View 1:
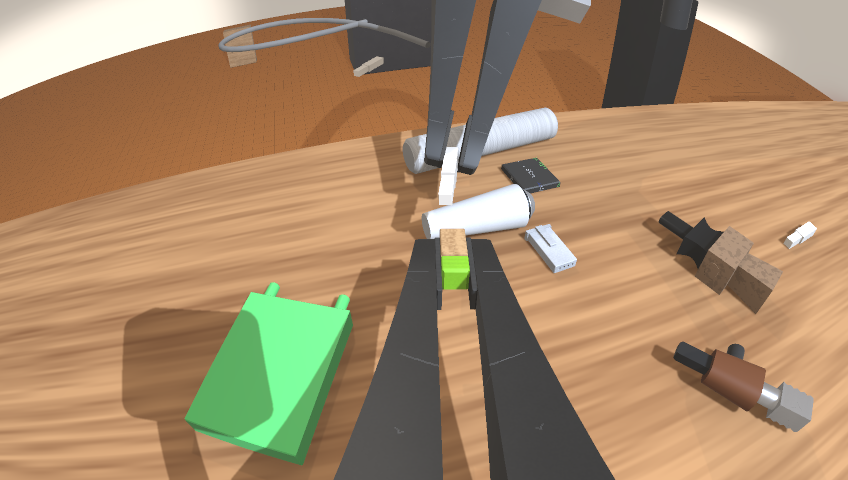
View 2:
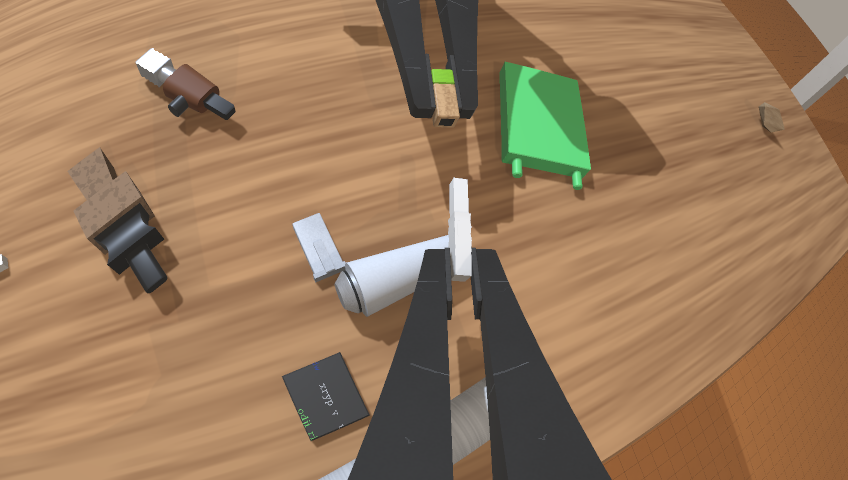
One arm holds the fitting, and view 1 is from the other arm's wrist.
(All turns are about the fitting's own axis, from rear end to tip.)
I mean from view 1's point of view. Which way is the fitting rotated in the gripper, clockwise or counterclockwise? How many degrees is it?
15° counterclockwise
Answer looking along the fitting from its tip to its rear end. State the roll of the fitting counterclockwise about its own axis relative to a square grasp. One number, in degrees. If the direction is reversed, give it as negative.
+15
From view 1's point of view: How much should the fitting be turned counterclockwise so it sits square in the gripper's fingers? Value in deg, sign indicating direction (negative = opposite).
-15
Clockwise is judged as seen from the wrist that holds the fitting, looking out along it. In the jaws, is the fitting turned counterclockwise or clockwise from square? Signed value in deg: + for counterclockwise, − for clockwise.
-15
